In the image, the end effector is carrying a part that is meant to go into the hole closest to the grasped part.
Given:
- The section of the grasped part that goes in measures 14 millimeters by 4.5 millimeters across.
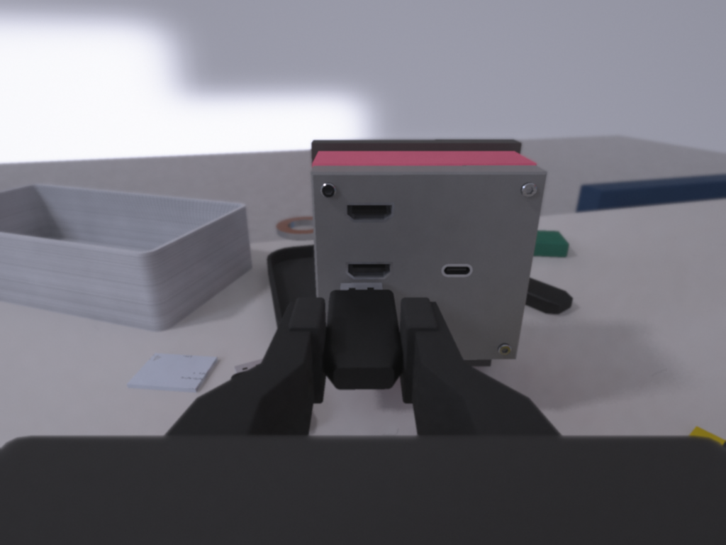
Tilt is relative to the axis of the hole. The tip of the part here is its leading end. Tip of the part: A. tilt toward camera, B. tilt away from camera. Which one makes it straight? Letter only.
B

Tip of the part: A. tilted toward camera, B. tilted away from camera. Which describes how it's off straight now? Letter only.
A

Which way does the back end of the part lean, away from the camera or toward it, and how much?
Away from the camera, 3 degrees.

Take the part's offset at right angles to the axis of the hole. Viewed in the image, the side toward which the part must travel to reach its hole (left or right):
Right

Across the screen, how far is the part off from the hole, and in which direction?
2.8 mm to the left

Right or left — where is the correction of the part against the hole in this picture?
Right

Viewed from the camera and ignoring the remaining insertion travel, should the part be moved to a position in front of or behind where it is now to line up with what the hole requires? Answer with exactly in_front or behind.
in_front
